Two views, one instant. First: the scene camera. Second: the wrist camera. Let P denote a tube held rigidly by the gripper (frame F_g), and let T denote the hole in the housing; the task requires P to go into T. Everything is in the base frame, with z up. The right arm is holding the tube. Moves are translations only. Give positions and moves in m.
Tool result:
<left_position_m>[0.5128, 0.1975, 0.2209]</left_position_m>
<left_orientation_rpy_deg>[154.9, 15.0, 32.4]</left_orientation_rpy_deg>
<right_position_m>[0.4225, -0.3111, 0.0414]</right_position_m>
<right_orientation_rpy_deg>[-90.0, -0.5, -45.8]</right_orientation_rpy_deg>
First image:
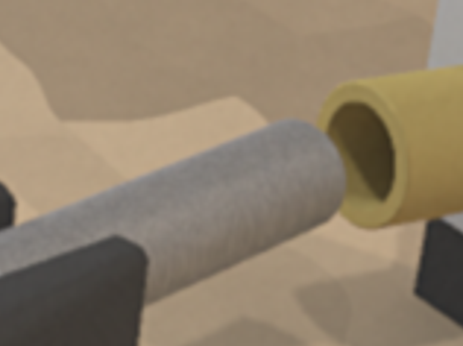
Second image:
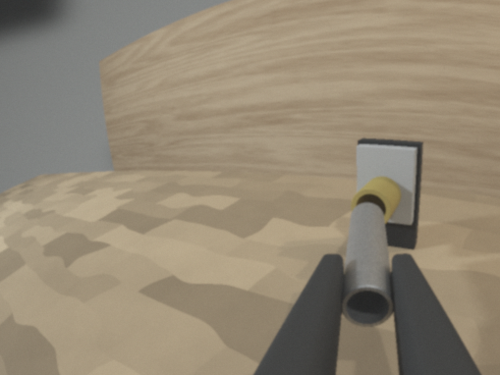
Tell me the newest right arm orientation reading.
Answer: [-90.0, -0.5, -45.8]

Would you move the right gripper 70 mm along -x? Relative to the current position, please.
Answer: [-0.0700, 0.0000, 0.0000]
